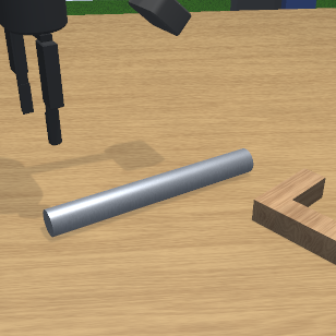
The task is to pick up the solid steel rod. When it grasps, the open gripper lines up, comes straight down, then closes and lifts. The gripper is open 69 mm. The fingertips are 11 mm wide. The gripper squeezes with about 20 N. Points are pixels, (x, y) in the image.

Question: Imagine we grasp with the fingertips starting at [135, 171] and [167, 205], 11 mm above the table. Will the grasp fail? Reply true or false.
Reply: false
